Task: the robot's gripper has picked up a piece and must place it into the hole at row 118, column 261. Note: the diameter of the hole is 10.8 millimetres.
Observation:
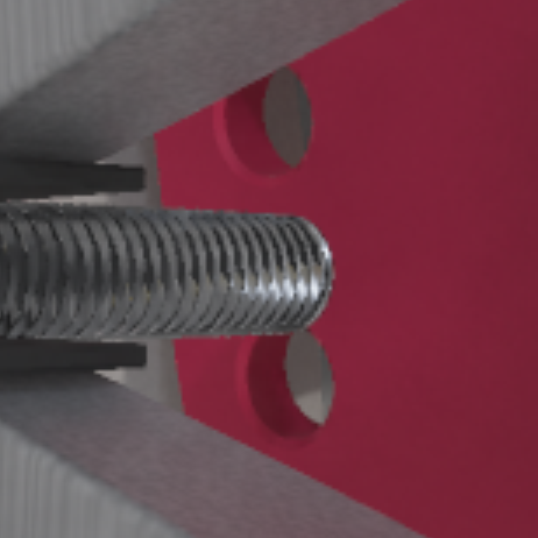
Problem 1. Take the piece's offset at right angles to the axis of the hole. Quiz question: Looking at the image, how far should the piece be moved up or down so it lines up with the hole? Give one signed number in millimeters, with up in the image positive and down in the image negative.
+13.6 mm
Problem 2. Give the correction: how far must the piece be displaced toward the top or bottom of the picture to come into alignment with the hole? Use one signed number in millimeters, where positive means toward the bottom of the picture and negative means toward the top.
-13.6 mm
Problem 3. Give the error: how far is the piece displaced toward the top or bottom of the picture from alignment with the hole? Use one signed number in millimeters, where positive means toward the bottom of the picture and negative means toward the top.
+13.6 mm
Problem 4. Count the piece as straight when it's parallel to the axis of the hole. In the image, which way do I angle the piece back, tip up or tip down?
Tip up
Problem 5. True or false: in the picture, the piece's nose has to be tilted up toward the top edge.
True
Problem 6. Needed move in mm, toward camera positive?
-7.7 mm
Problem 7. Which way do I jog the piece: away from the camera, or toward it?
away
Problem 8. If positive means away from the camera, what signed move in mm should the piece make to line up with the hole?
+7.7 mm
